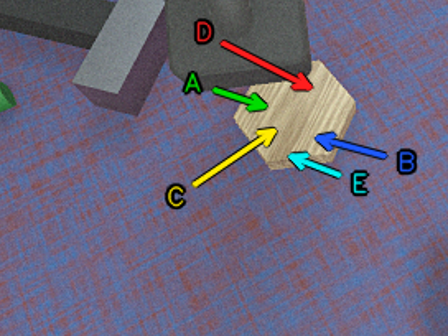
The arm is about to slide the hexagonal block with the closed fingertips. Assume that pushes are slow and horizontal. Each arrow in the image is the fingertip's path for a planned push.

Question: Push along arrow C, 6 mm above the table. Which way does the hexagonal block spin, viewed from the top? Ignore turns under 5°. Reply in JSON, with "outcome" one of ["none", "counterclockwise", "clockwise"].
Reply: {"outcome": "none"}
